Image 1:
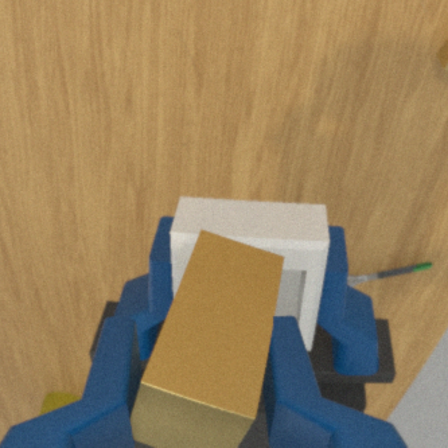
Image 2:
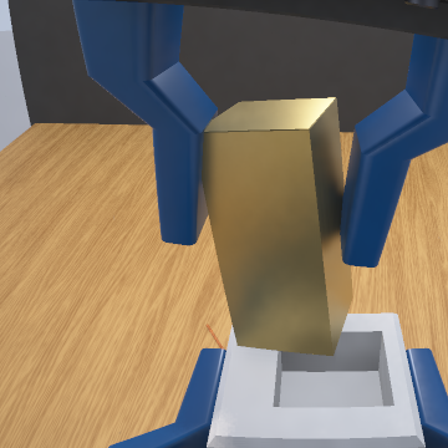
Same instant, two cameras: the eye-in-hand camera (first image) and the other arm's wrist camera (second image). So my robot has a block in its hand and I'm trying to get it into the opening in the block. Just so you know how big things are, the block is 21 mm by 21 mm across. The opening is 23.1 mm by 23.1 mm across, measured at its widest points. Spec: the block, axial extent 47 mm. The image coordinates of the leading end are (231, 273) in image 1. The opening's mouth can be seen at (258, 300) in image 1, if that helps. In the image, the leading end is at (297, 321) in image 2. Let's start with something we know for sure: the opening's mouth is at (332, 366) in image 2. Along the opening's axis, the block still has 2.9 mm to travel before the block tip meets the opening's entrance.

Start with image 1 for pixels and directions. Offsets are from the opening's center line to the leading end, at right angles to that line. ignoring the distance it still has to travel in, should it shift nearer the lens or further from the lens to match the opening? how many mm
further from the lens, 11.5 mm

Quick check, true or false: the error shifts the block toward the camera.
True

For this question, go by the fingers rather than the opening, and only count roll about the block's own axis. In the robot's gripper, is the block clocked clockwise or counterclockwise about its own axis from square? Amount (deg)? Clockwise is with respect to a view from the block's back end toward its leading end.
14 degrees clockwise

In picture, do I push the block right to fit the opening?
Yes

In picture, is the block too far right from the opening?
No

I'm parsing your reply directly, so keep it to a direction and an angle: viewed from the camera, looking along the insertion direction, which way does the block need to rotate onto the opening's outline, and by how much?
counterclockwise 14°

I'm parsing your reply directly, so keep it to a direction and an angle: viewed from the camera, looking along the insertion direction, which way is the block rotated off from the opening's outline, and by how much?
clockwise 14°

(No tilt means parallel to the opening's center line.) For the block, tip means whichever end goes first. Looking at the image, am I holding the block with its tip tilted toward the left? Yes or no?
No

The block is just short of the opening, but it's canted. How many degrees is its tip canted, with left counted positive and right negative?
-6°
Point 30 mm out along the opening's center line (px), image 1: (252, 390)
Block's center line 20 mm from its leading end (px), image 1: (214, 330)
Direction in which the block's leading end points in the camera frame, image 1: [0.22, -0.42, 0.88]
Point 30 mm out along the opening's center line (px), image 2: (335, 242)
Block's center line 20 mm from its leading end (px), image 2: (286, 244)
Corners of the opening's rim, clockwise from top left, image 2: (279, 331), (382, 331), (394, 405), (273, 407)
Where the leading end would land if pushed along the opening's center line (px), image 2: (298, 331)
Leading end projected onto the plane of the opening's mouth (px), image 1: (232, 265)

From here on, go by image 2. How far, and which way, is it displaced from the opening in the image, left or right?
7.4 mm left
